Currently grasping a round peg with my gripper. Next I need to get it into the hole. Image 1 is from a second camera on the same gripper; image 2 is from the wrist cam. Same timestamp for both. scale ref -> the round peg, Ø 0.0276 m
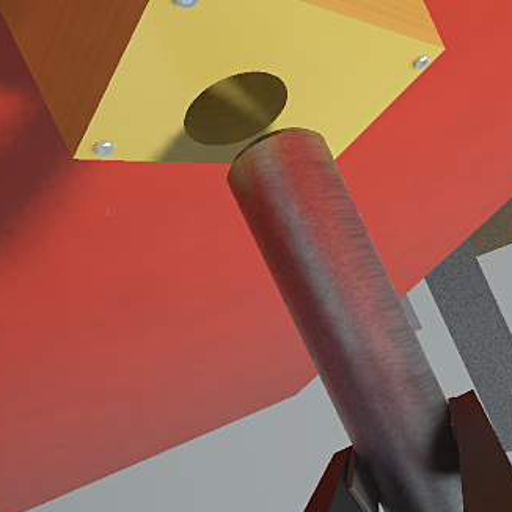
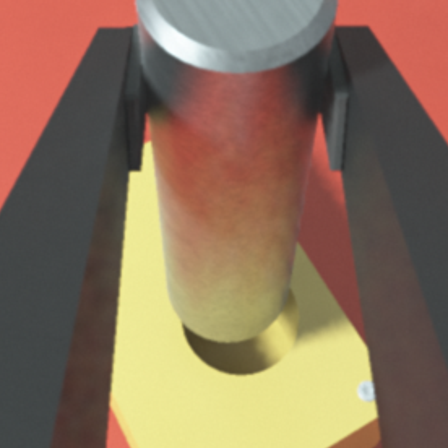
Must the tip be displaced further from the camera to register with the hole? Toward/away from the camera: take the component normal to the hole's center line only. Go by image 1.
no

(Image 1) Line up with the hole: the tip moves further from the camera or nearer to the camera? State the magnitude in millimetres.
nearer, 1.8 mm
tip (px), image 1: (274, 156)
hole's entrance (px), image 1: (237, 111)
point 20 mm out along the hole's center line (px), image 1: (271, 183)
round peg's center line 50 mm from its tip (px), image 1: (356, 332)
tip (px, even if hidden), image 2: (227, 284)
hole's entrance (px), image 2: (240, 315)
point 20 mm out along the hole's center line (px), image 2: (242, 284)
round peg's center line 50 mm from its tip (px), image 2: (230, 184)
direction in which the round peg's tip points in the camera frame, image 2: [0.00, 0.58, 0.82]
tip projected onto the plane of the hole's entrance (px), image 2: (227, 305)
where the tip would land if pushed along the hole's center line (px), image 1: (251, 109)
